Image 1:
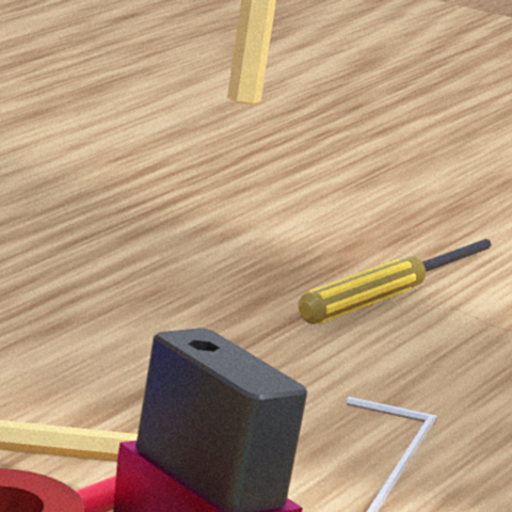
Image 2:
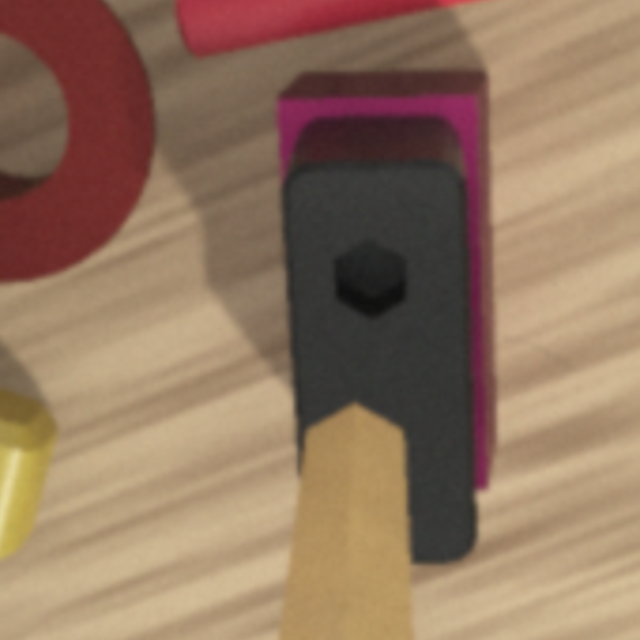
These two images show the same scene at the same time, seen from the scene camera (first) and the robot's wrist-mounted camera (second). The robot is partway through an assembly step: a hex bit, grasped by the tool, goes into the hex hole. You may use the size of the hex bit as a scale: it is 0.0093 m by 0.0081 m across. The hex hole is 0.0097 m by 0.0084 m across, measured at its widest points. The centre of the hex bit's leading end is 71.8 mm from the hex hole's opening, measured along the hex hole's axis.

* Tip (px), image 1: [243, 101]
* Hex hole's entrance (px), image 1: [203, 345]
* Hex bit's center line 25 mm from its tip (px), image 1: [257, 10]
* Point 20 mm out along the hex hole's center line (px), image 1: [215, 279]
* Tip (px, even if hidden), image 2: [355, 456]
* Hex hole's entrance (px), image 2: [370, 279]
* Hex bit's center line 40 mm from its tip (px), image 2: [349, 606]
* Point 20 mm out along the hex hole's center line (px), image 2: [367, 320]
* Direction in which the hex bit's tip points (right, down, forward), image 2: [-0.09, -0.33, 0.94]
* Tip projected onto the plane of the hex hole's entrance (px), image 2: [370, 270]
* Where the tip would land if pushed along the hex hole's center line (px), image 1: [201, 344]
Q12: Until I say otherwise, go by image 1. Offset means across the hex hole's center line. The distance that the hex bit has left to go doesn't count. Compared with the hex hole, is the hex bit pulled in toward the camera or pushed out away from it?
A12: Pushed out
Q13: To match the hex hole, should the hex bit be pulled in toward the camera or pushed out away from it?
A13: Pulled in
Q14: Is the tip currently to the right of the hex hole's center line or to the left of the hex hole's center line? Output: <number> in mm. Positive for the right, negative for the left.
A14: -0.7
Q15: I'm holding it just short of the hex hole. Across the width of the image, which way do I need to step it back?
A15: To the right.
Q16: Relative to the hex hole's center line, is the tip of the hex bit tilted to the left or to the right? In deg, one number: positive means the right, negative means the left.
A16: +1
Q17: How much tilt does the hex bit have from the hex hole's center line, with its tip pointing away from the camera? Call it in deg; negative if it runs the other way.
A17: -3
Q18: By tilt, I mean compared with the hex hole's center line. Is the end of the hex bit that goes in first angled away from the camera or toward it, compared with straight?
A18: toward
